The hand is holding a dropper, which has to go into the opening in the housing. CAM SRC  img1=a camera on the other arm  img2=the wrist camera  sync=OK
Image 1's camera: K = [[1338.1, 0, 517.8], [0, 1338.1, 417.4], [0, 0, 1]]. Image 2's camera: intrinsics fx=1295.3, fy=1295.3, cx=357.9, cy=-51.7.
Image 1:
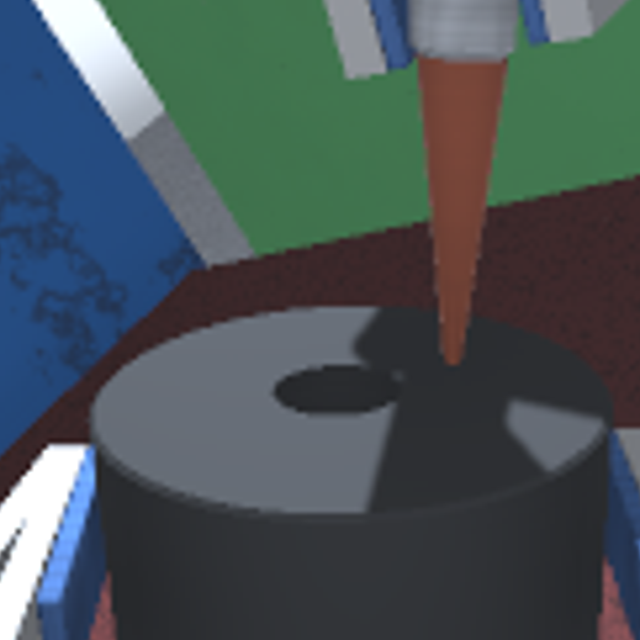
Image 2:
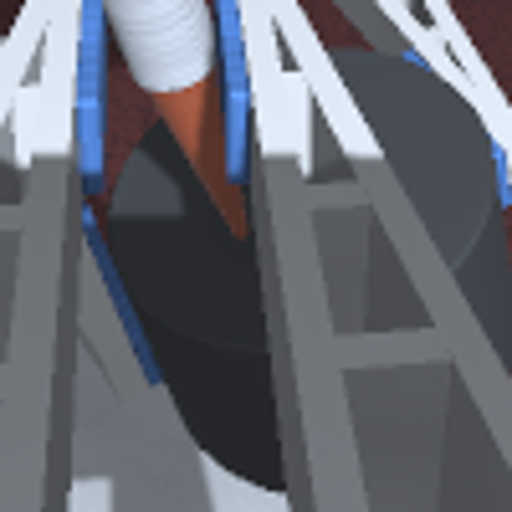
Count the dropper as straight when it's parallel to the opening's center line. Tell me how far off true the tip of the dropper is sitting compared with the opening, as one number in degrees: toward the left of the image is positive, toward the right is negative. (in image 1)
2°

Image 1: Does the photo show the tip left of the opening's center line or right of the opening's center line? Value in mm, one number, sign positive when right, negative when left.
+12

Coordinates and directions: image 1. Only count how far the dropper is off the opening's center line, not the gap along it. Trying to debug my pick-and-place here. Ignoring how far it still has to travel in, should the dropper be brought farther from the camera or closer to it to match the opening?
Closer

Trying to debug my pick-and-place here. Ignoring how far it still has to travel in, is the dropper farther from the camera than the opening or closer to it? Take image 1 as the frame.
Farther

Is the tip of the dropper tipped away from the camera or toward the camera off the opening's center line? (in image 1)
Toward

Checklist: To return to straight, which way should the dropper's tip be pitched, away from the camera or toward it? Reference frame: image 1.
The tip should be pitched 2° away from the camera.
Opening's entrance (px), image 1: [338, 389]
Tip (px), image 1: [452, 361]
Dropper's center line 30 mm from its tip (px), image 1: [462, 75]
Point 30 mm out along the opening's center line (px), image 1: [327, 98]
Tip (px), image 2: [241, 233]
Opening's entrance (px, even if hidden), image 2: [313, 177]
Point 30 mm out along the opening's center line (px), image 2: [269, 11]
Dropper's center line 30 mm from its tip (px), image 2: [181, 75]
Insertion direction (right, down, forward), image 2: [0.16, 0.78, 0.61]
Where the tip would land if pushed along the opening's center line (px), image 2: [243, 238]
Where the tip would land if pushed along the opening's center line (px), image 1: [452, 370]

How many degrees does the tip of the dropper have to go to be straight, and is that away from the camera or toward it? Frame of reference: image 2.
3°, toward the camera

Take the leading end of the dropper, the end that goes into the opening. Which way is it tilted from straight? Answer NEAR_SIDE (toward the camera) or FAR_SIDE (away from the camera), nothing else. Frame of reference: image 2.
FAR_SIDE
